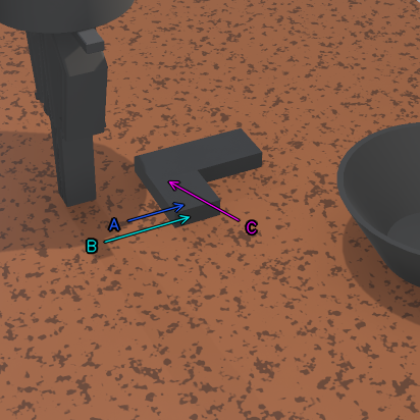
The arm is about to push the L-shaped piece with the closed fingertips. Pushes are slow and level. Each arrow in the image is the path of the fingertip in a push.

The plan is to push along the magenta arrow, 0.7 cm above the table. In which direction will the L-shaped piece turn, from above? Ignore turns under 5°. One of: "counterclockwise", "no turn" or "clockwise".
clockwise
